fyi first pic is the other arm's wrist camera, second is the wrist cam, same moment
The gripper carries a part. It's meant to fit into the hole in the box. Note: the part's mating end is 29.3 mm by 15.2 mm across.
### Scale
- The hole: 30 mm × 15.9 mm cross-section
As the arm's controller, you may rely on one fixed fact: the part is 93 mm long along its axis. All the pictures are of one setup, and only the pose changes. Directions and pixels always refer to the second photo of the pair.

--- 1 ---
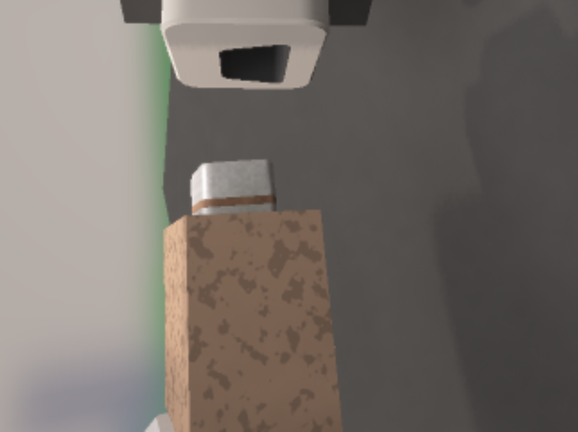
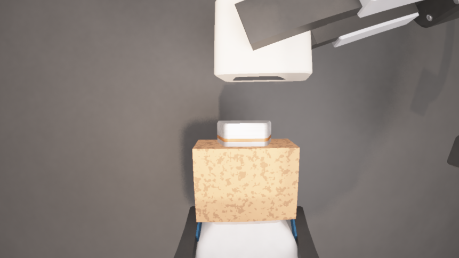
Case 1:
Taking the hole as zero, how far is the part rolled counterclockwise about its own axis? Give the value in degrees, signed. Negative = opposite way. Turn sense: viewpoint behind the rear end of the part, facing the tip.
-11.1

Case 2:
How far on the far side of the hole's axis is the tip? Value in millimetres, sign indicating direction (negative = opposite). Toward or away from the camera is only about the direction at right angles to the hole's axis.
-5

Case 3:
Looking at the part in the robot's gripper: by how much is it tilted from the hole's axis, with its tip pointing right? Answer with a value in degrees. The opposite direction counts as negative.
0.6

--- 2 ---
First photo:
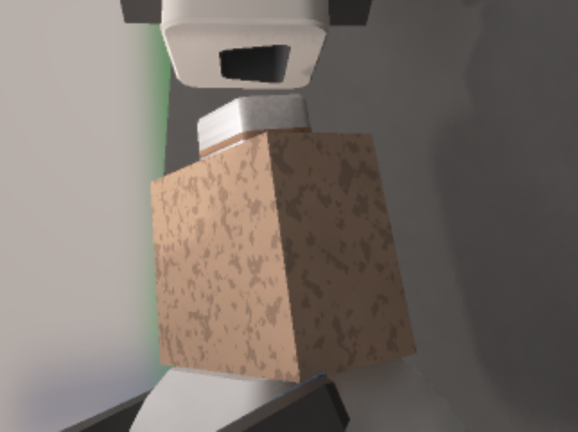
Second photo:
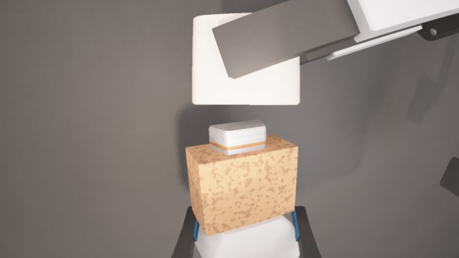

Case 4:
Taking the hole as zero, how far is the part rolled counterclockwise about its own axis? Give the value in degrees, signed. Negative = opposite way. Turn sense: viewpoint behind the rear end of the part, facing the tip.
-31.6

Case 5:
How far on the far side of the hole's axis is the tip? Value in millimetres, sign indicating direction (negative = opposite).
-2

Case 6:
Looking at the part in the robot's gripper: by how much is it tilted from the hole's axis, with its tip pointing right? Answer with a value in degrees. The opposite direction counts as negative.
-1.2

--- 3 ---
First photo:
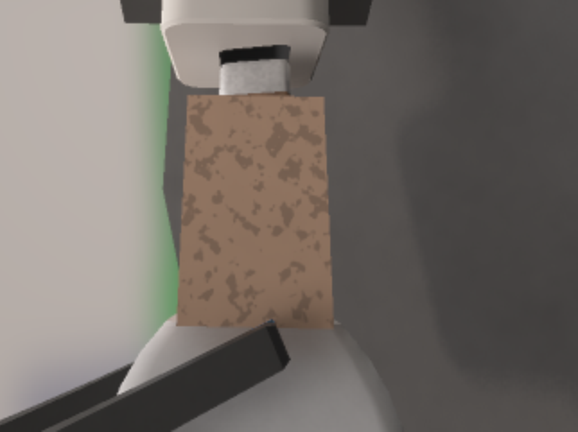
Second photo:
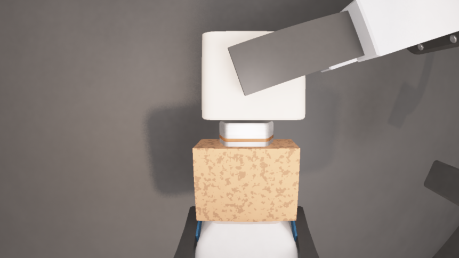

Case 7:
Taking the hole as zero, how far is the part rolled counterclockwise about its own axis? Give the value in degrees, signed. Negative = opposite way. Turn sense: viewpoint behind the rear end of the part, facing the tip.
0.0

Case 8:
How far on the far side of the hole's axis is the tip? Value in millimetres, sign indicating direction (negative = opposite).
0

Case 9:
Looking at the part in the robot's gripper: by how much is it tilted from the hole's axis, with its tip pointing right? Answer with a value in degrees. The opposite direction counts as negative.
0.0

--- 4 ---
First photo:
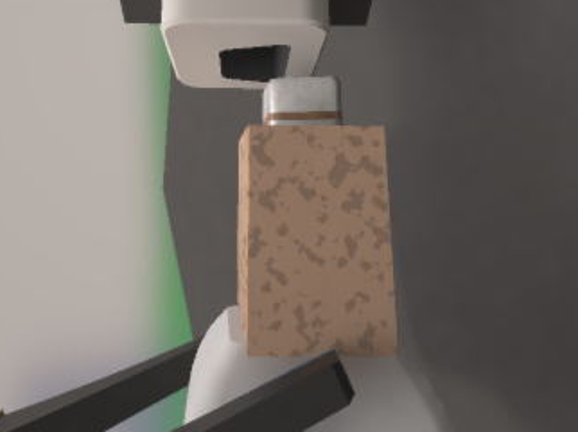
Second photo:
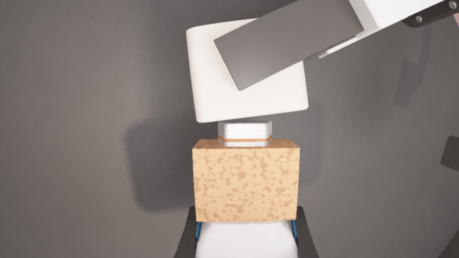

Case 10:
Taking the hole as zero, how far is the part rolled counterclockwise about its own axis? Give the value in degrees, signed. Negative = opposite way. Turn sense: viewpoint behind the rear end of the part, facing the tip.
-2.4

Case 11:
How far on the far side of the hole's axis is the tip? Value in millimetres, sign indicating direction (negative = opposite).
10

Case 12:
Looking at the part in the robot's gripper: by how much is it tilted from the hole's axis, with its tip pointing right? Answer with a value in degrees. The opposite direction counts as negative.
7.2

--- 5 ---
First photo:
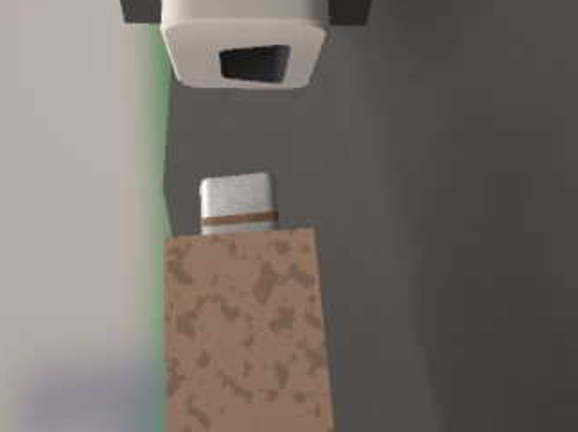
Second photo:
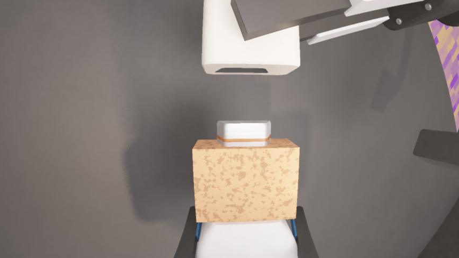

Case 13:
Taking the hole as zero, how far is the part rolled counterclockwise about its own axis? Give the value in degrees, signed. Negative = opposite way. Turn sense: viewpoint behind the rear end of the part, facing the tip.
0.8

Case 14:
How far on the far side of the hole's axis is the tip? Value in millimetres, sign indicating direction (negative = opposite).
-3

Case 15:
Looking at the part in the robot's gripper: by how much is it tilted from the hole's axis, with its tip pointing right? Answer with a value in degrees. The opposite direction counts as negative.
0.1

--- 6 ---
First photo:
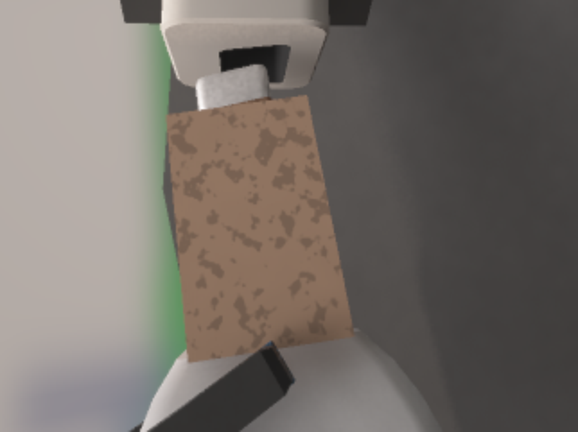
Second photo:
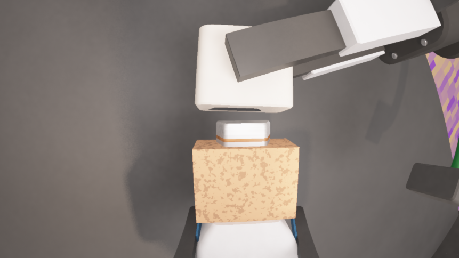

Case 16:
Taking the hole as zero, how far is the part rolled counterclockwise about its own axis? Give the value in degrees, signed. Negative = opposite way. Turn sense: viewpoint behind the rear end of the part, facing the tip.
0.1

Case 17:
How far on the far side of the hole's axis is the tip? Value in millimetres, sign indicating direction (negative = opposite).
-5

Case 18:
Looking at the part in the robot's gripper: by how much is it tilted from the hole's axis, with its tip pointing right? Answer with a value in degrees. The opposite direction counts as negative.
-1.4
